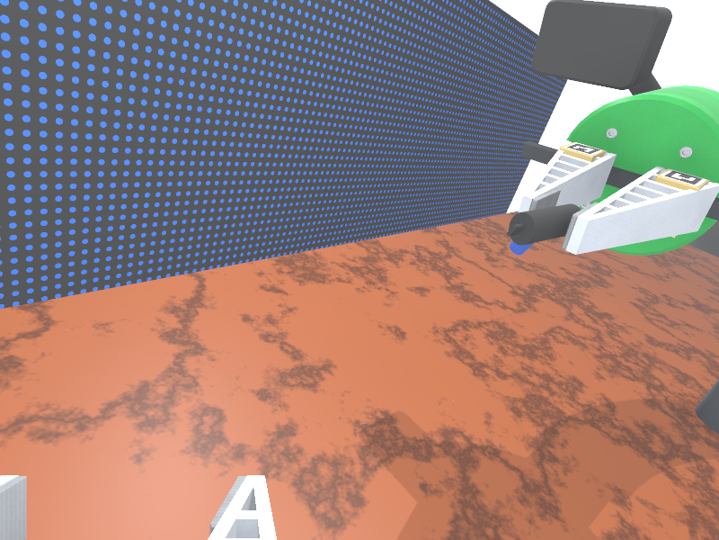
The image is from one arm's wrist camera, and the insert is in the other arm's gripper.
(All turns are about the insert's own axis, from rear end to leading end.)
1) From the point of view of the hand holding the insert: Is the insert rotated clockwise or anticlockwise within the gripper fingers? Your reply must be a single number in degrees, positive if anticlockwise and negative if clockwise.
28
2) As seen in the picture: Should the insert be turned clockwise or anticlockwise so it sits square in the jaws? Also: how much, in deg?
anticlockwise, 28°
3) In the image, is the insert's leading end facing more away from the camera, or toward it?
toward
